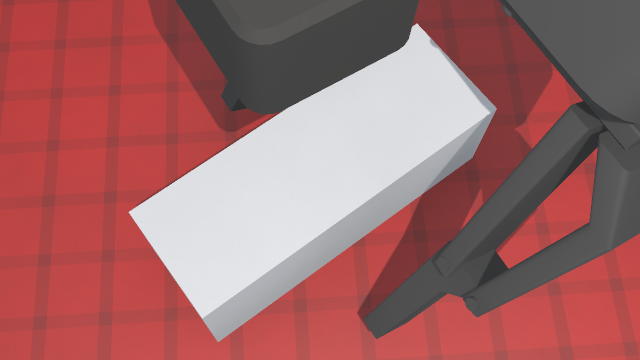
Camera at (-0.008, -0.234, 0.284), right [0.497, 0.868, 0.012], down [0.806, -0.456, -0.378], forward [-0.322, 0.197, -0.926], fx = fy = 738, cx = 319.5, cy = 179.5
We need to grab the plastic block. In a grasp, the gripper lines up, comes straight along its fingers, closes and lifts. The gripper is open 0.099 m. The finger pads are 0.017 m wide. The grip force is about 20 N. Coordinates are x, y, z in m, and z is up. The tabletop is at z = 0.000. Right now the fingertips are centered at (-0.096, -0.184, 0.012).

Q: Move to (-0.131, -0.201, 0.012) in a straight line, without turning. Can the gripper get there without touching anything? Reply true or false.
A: false
